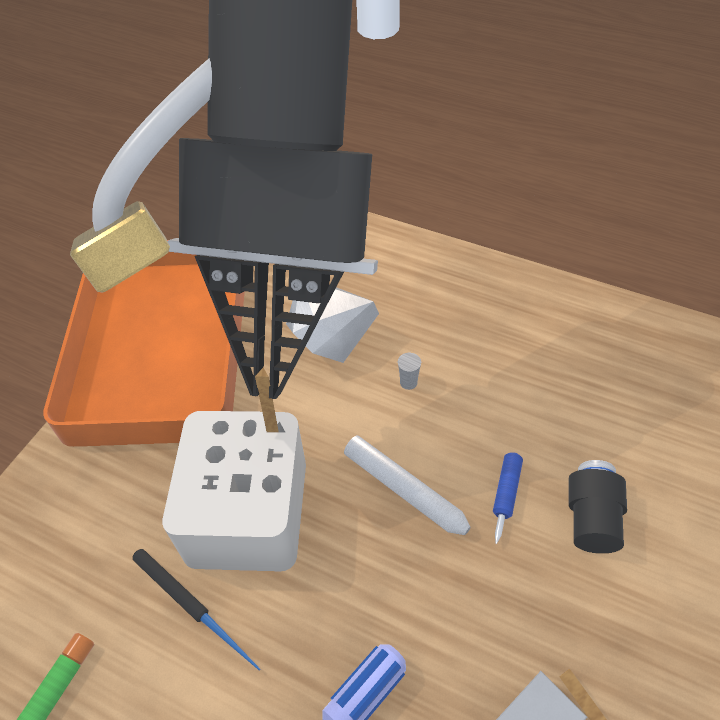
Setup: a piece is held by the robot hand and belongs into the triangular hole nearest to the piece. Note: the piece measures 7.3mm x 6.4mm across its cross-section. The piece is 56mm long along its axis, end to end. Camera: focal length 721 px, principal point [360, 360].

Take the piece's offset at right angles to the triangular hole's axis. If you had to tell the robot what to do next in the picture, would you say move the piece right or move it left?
I'd say move it right.
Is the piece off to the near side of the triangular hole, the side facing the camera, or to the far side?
near
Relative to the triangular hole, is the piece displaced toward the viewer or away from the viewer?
Toward the viewer
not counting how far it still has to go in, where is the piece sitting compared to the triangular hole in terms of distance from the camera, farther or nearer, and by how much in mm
nearer, 3.1 mm
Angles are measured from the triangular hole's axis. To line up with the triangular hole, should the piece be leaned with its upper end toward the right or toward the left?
Its upper end should be leaned toward the left.
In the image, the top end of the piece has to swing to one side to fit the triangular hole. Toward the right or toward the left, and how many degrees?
Toward the left, 2°
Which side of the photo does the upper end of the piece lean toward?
The right.
